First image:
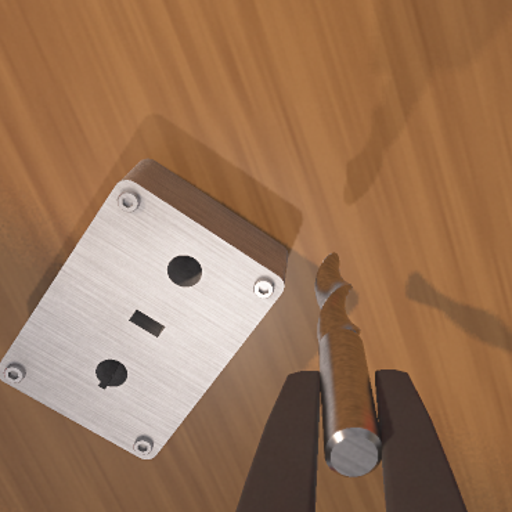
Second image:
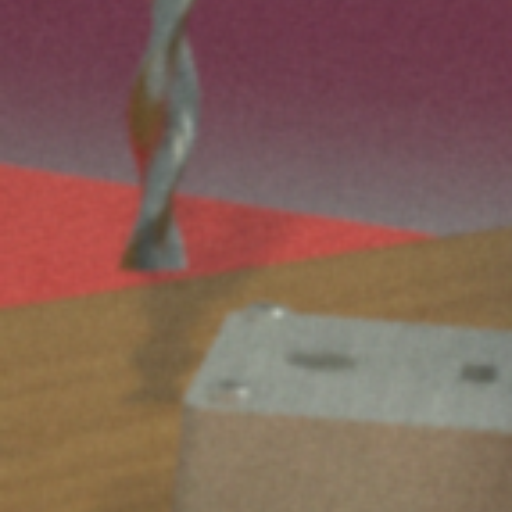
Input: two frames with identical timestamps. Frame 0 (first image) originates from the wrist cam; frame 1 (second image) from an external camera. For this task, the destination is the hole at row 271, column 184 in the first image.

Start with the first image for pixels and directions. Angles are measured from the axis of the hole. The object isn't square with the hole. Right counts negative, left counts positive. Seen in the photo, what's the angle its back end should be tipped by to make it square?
1.7°

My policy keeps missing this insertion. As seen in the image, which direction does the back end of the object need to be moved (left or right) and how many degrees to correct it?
Left, 1.7 degrees

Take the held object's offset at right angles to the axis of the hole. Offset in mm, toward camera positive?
13 mm

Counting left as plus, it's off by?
-42 mm

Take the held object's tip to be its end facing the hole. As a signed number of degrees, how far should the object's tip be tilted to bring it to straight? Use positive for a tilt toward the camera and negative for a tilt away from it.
+1.9°

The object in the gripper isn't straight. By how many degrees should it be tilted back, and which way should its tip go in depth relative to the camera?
1.9°, tip toward the camera
